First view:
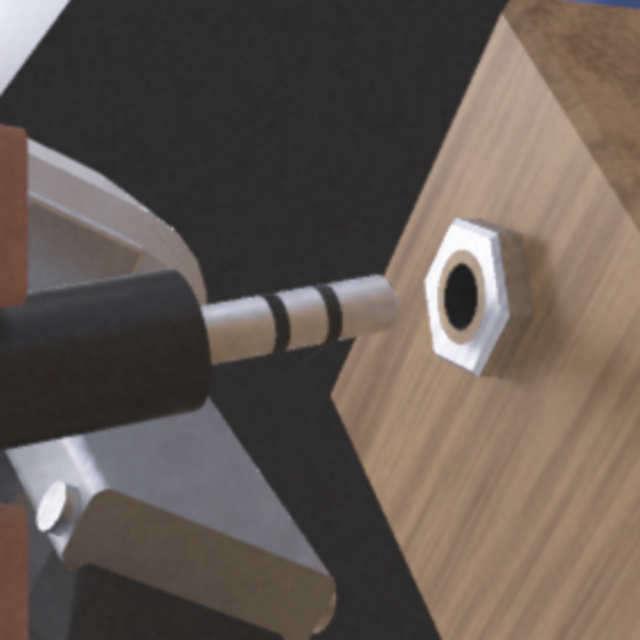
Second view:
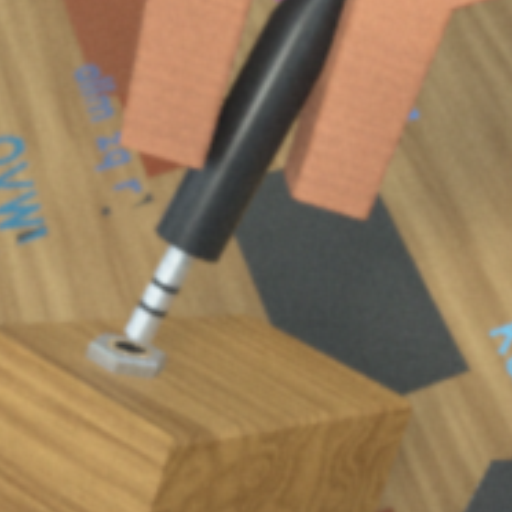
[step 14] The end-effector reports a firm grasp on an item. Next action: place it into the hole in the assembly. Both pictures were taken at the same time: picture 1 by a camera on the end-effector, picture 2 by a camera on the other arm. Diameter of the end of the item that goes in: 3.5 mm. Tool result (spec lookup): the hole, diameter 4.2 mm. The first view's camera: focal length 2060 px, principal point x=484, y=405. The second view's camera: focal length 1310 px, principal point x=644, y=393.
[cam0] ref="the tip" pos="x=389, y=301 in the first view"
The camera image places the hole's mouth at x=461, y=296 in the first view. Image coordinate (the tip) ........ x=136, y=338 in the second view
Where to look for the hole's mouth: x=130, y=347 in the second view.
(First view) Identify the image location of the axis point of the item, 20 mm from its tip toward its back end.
x=83, y=358
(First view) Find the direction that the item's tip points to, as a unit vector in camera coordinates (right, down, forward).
[0.85, -0.19, 0.49]
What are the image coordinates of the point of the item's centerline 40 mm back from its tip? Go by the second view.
x=285, y=63
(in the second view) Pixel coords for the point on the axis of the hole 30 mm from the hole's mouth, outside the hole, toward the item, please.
x=193, y=130
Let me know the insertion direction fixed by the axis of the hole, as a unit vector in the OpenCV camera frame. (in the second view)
[-0.36, 0.90, 0.24]
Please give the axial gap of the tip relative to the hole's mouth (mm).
2.8 mm
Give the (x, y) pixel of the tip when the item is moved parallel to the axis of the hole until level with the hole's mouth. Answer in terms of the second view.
x=130, y=358
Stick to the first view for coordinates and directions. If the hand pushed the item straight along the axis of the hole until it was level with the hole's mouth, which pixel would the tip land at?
x=429, y=302
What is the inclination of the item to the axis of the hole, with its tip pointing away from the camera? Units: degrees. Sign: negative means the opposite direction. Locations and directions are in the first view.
0
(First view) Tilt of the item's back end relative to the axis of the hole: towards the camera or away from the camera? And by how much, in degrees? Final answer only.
0°
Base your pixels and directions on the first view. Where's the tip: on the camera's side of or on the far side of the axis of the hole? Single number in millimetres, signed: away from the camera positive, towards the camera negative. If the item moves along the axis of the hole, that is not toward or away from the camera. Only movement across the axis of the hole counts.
4.0
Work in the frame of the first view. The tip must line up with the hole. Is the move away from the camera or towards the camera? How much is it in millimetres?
Towards, 4.0 mm
